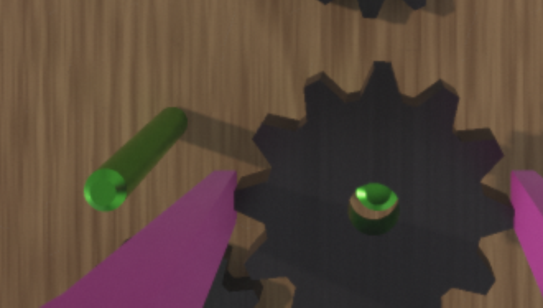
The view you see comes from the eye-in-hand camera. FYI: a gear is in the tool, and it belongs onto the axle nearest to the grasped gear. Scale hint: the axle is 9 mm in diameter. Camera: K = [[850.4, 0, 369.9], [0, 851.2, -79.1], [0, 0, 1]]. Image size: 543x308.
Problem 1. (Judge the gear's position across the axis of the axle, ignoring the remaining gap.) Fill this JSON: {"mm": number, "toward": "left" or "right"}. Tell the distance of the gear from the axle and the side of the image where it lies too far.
{"mm": 0.9, "toward": "left"}
